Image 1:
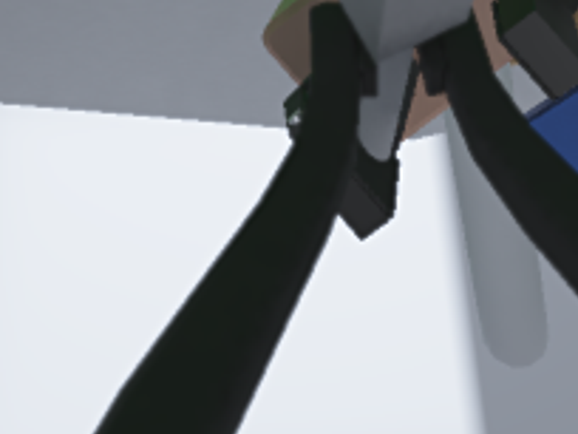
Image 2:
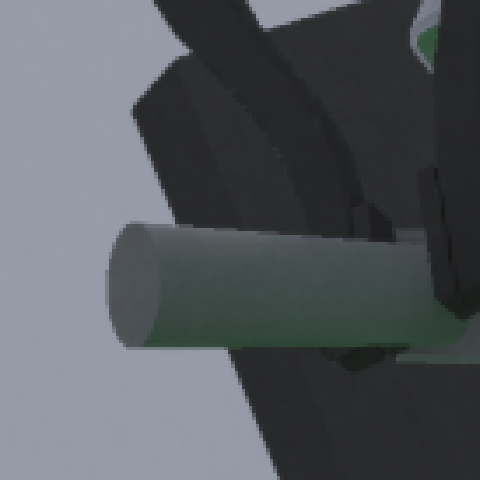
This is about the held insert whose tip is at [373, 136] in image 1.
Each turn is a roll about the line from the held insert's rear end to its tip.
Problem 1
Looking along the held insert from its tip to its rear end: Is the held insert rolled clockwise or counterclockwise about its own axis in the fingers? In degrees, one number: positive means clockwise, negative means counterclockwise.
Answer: 25

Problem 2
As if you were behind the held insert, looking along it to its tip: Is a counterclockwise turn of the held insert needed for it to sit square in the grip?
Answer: no

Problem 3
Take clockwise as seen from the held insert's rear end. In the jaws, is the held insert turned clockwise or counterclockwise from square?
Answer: counterclockwise

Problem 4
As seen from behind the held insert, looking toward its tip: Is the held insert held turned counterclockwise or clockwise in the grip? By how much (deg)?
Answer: 25° counterclockwise
